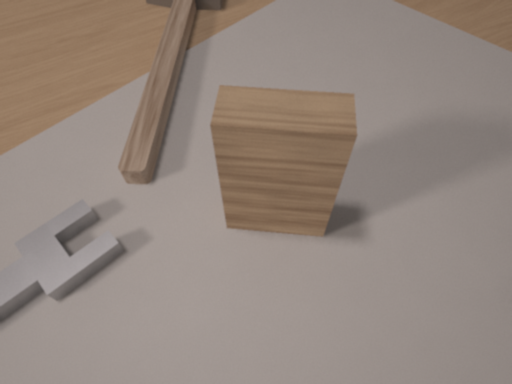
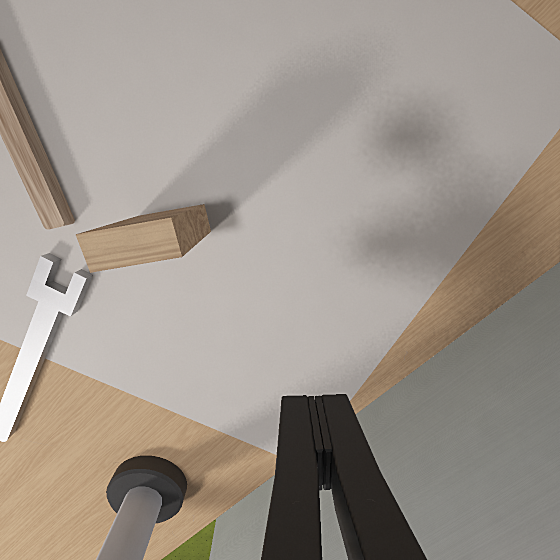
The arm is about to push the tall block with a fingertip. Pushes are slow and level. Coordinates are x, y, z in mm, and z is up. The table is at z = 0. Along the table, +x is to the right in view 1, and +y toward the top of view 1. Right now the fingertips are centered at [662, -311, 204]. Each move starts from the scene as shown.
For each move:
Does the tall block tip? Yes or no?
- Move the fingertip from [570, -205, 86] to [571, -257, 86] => Yes
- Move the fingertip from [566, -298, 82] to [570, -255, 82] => Yes
